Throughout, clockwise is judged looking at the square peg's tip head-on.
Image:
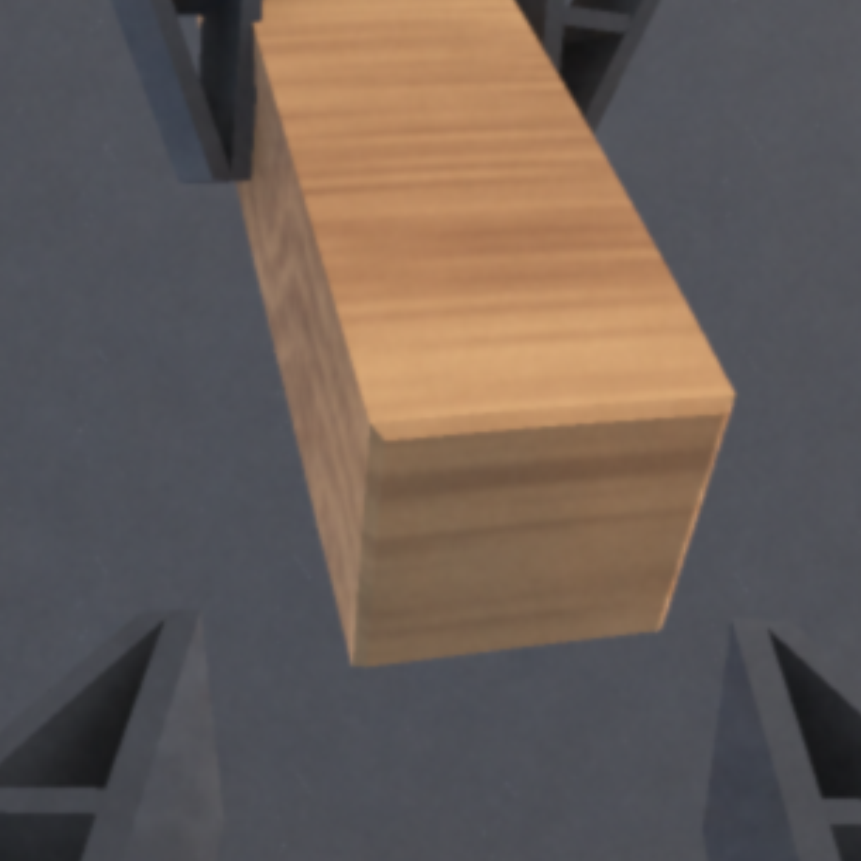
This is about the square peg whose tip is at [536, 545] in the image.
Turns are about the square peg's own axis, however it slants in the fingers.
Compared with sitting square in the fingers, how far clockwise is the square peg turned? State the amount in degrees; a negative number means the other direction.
-9
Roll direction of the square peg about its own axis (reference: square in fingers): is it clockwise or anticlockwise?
Anticlockwise
